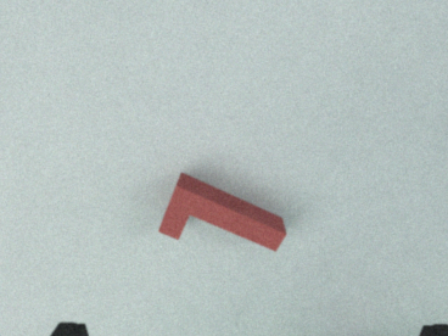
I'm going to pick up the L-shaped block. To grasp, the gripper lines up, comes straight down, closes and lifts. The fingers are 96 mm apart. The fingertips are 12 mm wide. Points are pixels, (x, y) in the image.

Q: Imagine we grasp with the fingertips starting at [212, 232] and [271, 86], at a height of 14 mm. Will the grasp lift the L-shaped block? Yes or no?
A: Yes
